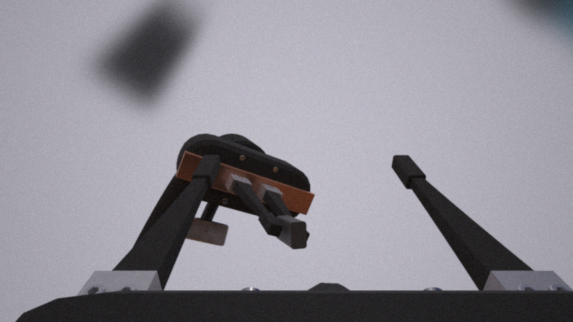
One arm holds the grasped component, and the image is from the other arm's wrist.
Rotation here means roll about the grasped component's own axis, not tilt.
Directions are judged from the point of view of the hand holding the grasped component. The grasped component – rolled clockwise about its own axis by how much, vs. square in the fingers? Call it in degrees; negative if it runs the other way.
18
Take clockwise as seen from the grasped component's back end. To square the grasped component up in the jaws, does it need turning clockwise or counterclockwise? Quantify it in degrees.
Counterclockwise, 18°
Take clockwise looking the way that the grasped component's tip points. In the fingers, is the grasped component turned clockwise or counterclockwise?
Clockwise
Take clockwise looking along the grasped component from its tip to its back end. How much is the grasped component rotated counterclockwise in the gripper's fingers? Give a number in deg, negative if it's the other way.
18
